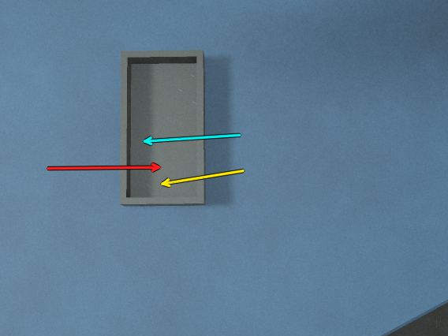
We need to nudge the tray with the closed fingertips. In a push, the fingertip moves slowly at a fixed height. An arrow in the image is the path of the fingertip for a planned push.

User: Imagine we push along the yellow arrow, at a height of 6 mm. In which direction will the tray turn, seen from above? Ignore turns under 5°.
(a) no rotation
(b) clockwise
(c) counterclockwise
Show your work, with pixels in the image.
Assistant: The push goes from (243, 170) to (162, 183).
In the image, it goes mostly left.
The center of mass is at (164, 129).
The push's line passes below the center of mass.
Pushing left, below the center of mass, turns it clockwise.
Answer: b
